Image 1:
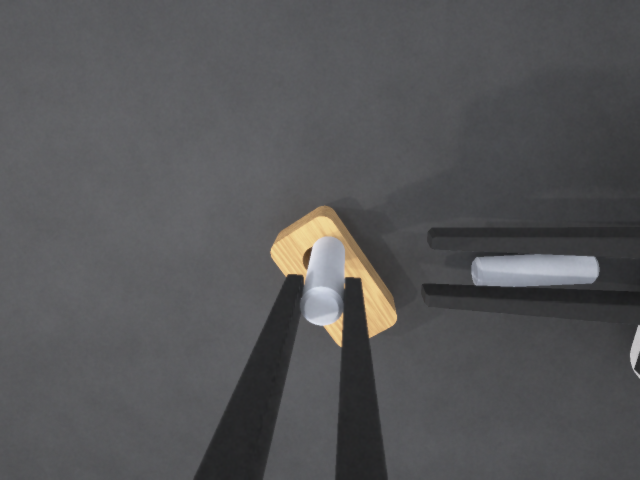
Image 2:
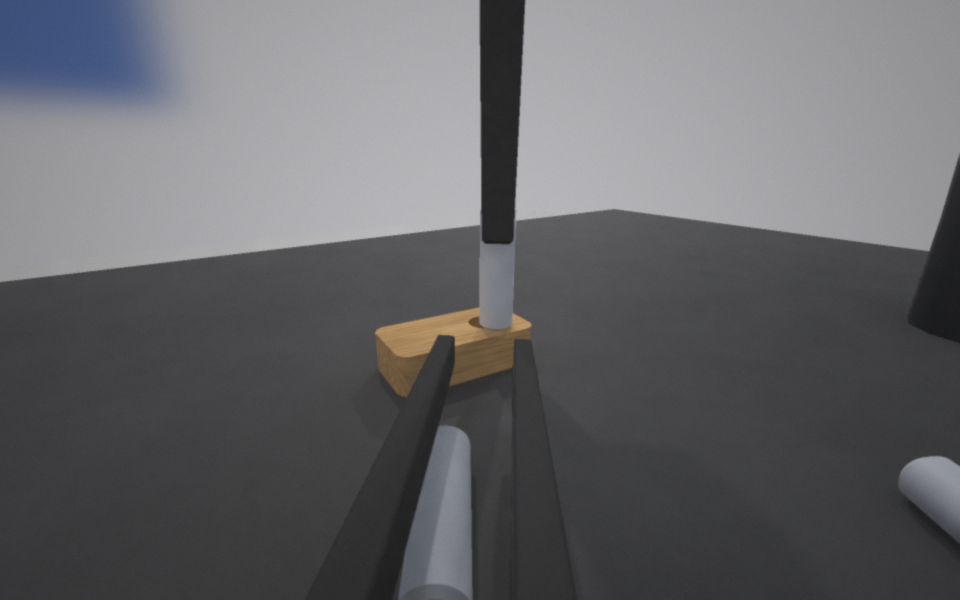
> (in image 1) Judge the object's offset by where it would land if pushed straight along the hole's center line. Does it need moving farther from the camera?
Yes.
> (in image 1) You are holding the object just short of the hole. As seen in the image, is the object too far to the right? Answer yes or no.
Yes
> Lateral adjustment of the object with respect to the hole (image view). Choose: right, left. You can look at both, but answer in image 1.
Left
